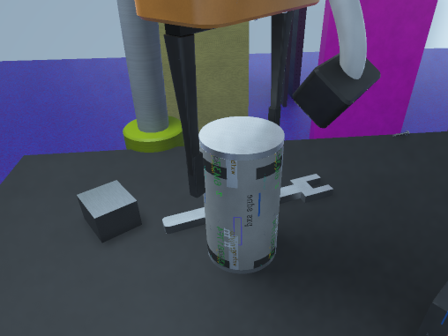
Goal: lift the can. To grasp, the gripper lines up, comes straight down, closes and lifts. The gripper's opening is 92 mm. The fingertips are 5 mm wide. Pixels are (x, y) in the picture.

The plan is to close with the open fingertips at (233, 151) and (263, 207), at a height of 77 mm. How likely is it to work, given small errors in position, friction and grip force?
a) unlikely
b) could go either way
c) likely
c
